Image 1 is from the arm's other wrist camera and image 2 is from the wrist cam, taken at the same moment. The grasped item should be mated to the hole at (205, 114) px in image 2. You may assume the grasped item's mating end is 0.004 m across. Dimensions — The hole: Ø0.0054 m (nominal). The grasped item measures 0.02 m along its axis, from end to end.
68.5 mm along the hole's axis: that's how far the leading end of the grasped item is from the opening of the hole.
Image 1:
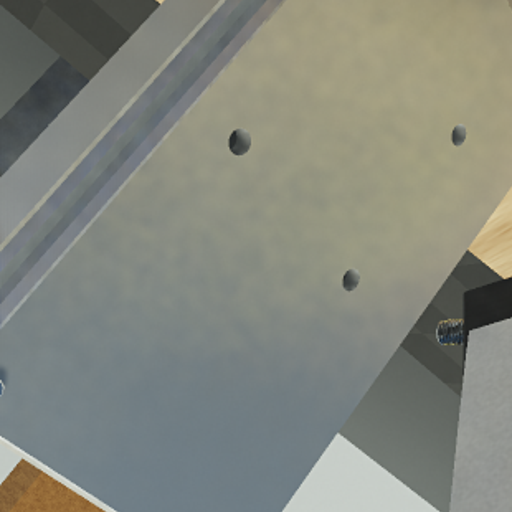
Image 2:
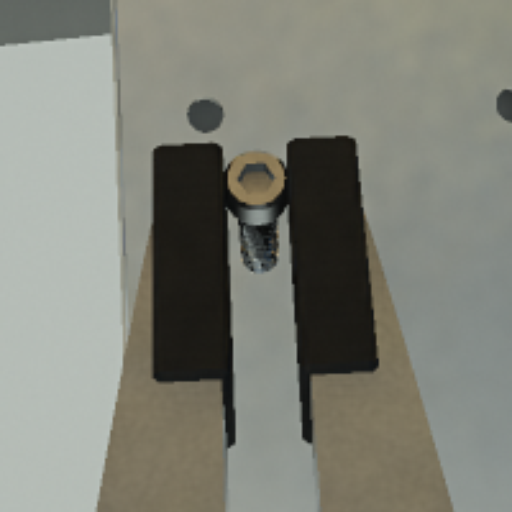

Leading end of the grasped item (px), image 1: (442, 333)
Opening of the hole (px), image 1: (239, 142)
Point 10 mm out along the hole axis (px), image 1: (272, 151)
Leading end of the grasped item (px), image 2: (260, 256)
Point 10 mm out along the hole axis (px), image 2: (207, 107)
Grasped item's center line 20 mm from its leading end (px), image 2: (256, 179)
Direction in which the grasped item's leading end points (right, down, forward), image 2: [0.02, 0.38, 0.93]
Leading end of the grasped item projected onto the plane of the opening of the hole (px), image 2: (230, 259)
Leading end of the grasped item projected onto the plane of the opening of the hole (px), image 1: (180, 233)
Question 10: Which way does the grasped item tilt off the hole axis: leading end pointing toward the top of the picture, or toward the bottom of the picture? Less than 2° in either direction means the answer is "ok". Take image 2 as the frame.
Down
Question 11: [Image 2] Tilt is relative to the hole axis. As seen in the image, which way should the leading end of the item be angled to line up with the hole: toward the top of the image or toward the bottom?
top
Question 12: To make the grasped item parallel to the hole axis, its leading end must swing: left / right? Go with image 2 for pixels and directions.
Left
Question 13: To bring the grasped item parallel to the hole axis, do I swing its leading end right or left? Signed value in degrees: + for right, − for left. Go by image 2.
-4
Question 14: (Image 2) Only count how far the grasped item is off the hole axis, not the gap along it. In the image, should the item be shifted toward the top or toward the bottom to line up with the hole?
Toward the top
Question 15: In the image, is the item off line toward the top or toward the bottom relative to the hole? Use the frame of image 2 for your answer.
Toward the bottom
